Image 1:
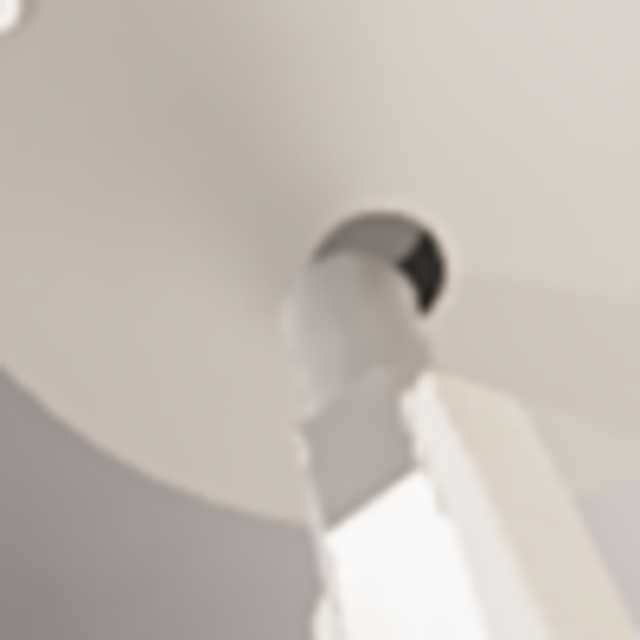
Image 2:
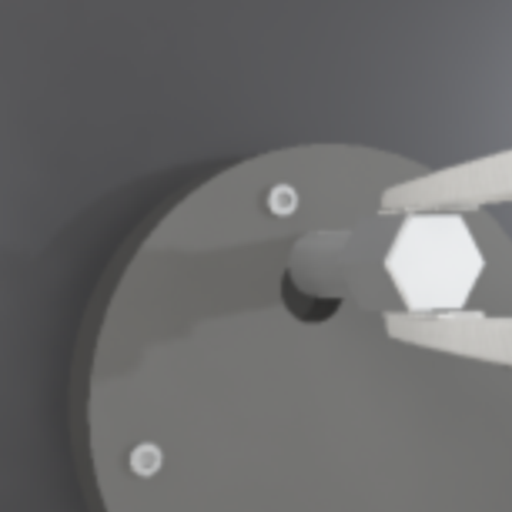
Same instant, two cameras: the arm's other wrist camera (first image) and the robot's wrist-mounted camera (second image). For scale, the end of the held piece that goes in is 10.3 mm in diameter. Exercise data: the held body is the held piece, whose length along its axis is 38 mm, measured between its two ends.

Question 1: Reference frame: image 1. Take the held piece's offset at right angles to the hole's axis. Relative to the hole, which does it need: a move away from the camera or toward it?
toward
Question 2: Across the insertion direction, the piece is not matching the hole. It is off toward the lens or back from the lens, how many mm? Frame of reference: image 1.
Back from the lens, 2.4 mm.
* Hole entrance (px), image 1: x=378, y=273
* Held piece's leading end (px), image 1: x=348, y=312
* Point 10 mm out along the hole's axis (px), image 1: x=399, y=334
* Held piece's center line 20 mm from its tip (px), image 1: x=390, y=441
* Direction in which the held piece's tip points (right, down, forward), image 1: [-0.02, -0.25, 0.97]
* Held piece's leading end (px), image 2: x=318, y=264
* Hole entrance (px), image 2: x=312, y=288
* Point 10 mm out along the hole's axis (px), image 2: x=340, y=288
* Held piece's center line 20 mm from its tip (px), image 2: x=376, y=263
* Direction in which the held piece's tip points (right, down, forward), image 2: [-0.35, 0.06, 0.93]
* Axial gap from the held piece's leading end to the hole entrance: 0.0002 m
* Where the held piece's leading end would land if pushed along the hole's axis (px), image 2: x=317, y=264
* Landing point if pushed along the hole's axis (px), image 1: x=348, y=311
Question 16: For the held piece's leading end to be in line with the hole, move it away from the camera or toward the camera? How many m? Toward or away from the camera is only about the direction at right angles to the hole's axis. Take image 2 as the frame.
0.0010 m toward
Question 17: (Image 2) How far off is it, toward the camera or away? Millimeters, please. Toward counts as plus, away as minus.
-1.0 mm
